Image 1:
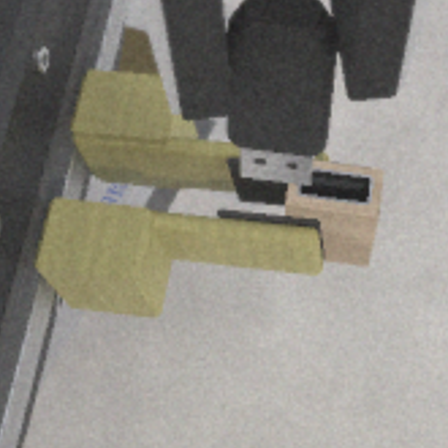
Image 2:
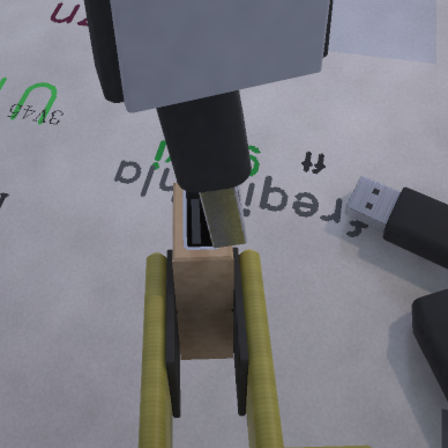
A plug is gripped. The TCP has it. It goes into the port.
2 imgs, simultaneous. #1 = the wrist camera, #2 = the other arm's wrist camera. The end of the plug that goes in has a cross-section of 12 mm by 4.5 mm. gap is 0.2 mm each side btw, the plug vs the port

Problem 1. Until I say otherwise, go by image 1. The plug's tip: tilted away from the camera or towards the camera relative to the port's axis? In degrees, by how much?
towards, 9°
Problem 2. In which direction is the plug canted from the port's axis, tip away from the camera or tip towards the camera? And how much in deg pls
towards, 9°
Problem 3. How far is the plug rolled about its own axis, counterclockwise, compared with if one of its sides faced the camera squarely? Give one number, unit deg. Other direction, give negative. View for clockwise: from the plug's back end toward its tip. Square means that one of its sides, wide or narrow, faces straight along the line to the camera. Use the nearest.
-6
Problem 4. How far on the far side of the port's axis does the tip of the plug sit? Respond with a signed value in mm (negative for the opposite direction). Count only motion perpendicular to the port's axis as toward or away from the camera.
-2.8
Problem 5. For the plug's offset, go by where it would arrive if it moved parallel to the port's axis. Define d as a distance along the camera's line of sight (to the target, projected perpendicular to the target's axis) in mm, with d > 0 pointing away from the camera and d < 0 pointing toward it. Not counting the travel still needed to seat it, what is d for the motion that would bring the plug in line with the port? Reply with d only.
2.8
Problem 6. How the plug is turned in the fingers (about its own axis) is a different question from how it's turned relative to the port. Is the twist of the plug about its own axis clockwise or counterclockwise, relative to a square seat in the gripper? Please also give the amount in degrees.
clockwise, 15°
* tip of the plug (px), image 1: [277, 170]
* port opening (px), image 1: [335, 185]
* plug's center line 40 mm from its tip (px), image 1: [283, 15]
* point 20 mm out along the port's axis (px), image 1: [340, 138]
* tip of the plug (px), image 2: [227, 212]
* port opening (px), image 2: [201, 216]
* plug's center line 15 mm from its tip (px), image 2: [208, 130]
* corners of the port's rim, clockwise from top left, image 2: [186, 190], [213, 189], [217, 246], [186, 247]
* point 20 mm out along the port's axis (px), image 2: [197, 121]
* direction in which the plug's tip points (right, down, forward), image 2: [0.20, 0.80, 0.56]
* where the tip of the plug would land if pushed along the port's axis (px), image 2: [227, 266]
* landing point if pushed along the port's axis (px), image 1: [277, 197]
